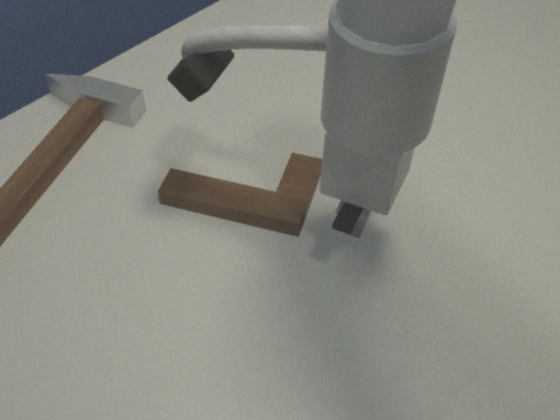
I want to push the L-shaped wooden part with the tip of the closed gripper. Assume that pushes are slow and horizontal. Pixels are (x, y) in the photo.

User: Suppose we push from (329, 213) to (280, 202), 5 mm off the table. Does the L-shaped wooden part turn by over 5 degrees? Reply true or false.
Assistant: false
